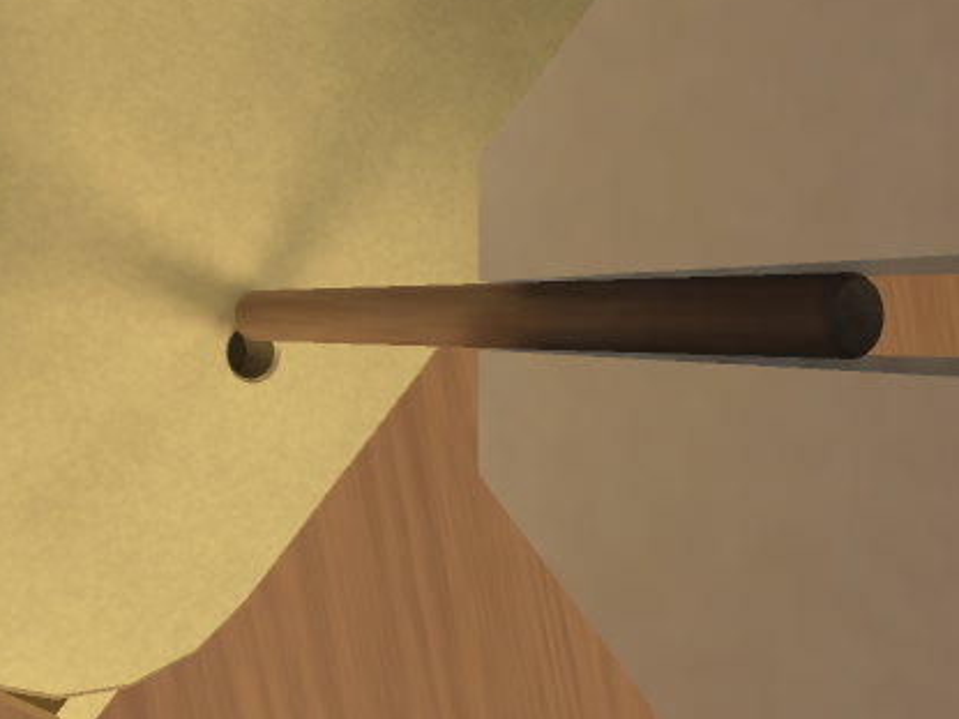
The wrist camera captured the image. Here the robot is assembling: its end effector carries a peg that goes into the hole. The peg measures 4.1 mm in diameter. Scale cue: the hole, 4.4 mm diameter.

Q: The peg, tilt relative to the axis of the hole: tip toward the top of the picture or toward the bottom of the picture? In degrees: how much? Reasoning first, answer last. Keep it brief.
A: Tip at (256, 315)
50 mm back along its center line: (615, 315)
If it were straight, that would be at (680, 305)
The difference has a component of 10.1 px toward the bottom of the picture
At about 17.42 px/mm, that's 10.1 / 17.42 = 0.6 mm
Its back end leans asin(0.6 / 50) = 1° that way, so its tip points toward the top of the picture
Final answer: up, 1°

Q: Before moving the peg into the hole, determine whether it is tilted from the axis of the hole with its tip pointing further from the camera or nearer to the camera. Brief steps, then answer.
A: If it were straight, the peg would be seen about 29° from end-on
It's seen about 24° from end-on
Its back end leans 29 - 24 = 5° nearer to the camera, so its tip points further from the camera
Final answer: further
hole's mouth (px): (253, 351)
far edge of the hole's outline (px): (276, 351)
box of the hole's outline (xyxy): [229, 325, 276, 378]
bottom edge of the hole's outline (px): (253, 378)
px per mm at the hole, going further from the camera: 10.7
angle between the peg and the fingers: 0°
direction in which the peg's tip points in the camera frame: [-0.49, 0.00, 0.87]
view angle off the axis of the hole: 29°
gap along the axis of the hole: 0.3 mm
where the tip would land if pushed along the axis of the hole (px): (254, 315)
